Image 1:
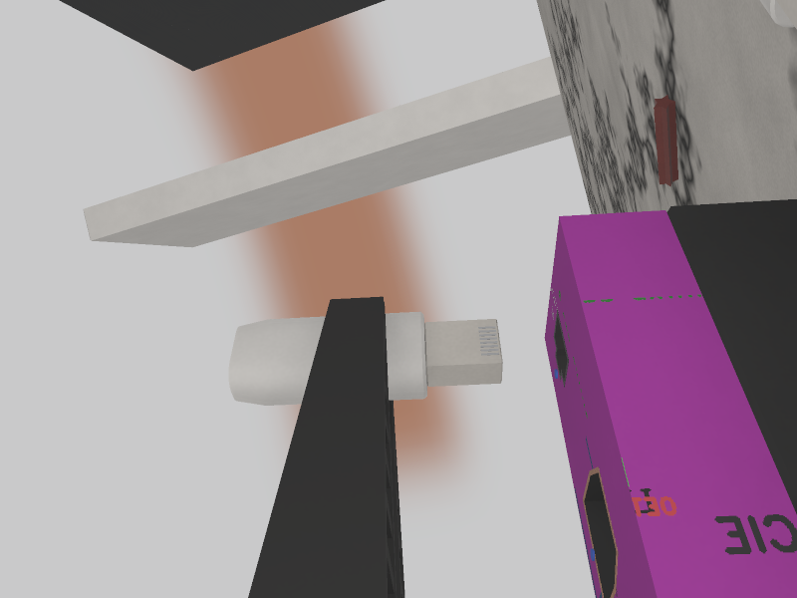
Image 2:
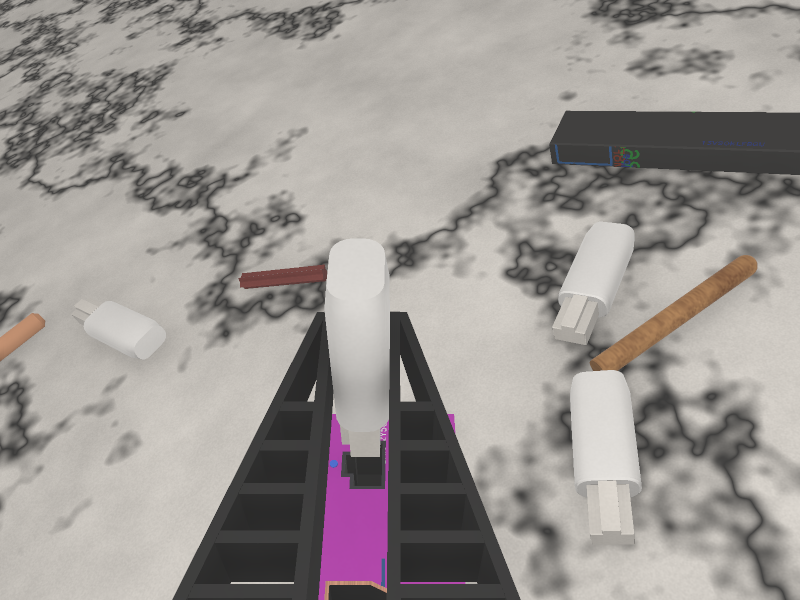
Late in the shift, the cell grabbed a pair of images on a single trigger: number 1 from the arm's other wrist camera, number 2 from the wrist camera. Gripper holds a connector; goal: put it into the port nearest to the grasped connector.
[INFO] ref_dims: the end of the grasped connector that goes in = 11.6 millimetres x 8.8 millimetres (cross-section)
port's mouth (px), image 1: [560, 347]
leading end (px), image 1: [499, 350]
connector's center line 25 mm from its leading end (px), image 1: [376, 356]
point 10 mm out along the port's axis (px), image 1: [511, 350]
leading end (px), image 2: [366, 435]
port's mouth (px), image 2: [368, 464]
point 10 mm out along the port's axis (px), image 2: [366, 441]
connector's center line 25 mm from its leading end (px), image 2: [362, 368]
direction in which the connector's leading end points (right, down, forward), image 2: [0.00, 0.70, 0.72]
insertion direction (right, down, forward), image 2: [0.00, 0.70, 0.72]
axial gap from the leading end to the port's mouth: 12.4 mm
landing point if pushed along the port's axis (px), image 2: [367, 463]
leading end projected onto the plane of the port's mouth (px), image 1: [560, 347]
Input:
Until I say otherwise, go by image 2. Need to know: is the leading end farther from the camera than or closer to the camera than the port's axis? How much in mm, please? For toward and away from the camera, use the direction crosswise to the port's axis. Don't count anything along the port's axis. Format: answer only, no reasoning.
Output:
0.1 mm farther
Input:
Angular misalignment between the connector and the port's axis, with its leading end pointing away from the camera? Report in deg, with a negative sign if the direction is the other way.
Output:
0
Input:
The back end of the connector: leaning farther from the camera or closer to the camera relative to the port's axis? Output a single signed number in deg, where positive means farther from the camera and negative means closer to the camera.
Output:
0
